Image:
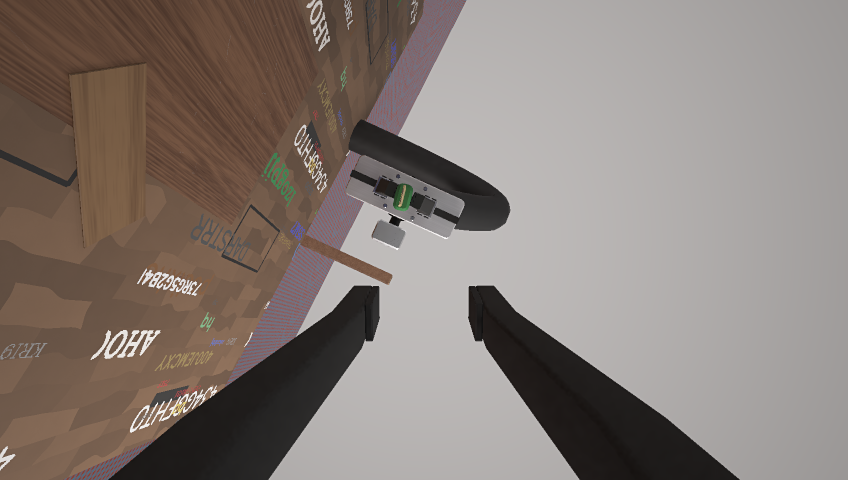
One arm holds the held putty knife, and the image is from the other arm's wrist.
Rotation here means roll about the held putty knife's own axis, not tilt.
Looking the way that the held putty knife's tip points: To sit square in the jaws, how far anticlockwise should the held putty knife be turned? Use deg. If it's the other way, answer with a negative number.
10
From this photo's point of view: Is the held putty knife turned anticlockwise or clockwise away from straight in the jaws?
anticlockwise
